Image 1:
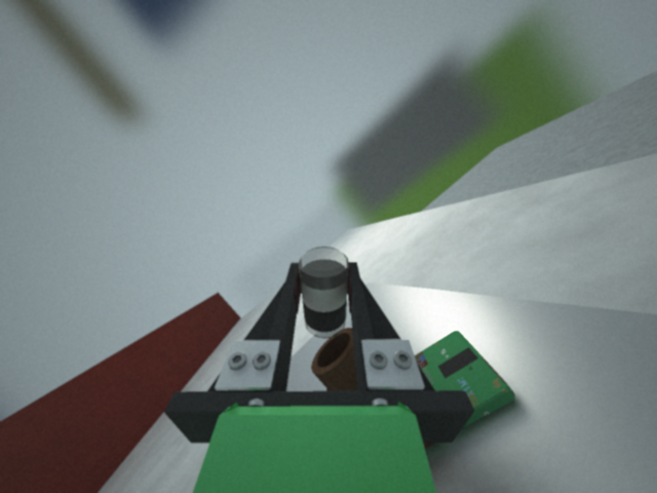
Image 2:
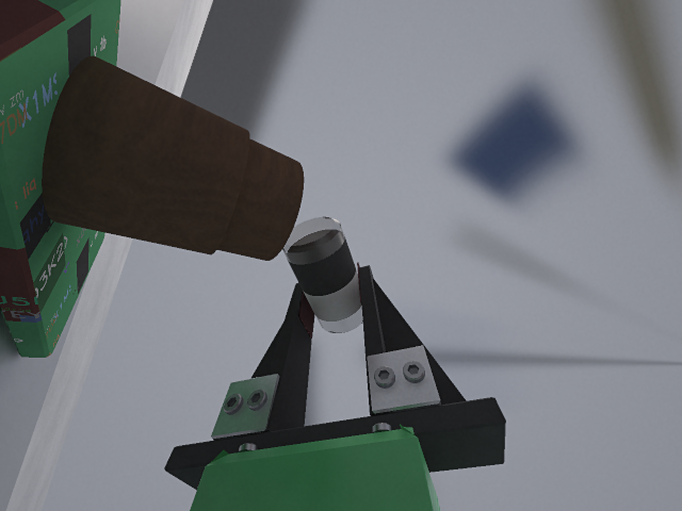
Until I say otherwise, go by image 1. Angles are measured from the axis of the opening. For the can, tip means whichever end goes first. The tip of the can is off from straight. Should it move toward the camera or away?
toward

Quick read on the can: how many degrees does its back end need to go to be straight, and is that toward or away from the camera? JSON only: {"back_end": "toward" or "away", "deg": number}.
{"back_end": "away", "deg": 40}

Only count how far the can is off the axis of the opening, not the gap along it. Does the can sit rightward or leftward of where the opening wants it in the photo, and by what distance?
Rightward, 7.1 mm

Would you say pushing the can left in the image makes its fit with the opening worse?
No

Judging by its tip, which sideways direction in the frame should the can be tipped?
Right
